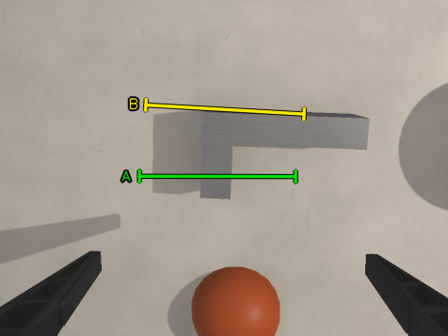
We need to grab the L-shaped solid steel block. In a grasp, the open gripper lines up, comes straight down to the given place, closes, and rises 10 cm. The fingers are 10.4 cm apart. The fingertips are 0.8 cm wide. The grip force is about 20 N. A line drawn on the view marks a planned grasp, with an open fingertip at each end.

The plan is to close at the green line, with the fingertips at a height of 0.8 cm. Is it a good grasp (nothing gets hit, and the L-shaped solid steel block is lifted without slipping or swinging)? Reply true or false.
true
